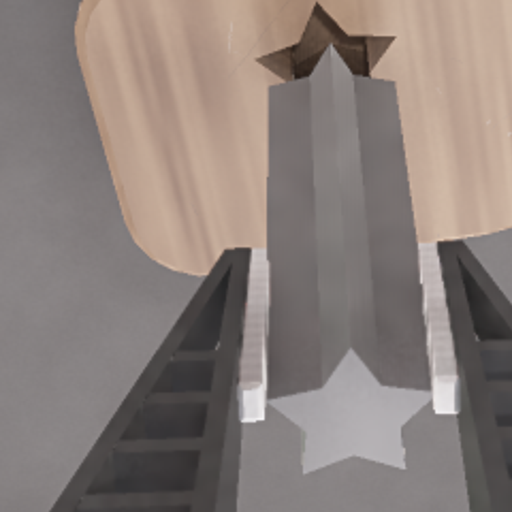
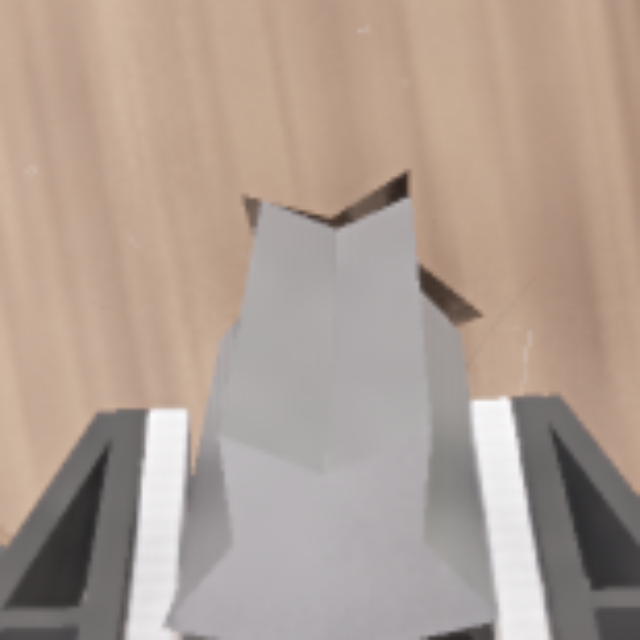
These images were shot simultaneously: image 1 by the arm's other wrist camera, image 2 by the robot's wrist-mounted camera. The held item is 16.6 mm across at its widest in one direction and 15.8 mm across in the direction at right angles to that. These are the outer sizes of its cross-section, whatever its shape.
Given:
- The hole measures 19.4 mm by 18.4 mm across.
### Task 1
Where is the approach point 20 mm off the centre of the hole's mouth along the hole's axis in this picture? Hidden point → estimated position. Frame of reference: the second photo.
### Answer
(340, 360)

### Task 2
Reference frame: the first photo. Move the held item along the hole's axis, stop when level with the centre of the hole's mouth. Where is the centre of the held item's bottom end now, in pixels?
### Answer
(330, 76)

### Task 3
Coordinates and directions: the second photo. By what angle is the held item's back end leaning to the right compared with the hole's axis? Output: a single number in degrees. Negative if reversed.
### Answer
0

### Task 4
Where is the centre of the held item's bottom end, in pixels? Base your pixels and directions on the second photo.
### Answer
(339, 297)

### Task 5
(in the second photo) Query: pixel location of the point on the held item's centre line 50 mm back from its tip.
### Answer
(331, 505)

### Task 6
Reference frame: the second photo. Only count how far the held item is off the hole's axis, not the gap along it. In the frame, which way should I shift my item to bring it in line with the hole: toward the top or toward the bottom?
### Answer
bottom

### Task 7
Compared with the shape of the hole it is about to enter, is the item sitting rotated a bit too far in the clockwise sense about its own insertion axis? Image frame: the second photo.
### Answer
Yes

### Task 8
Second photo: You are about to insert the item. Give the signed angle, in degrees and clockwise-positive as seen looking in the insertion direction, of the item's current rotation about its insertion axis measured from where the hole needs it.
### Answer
+8°

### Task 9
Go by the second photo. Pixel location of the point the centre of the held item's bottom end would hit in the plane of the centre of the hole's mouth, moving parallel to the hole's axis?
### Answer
(340, 277)

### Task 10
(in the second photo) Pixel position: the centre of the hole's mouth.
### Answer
(343, 294)

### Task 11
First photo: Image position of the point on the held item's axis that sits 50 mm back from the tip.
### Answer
(347, 343)

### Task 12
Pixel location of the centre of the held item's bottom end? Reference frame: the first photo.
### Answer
(332, 101)

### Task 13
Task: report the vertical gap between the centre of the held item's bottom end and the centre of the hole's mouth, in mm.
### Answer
7 mm

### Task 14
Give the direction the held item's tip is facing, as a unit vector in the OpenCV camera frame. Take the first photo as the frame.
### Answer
[-0.05, -0.51, 0.86]

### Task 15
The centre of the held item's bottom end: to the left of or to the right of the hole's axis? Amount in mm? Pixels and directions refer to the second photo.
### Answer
0 mm

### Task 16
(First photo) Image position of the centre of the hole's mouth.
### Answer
(328, 68)
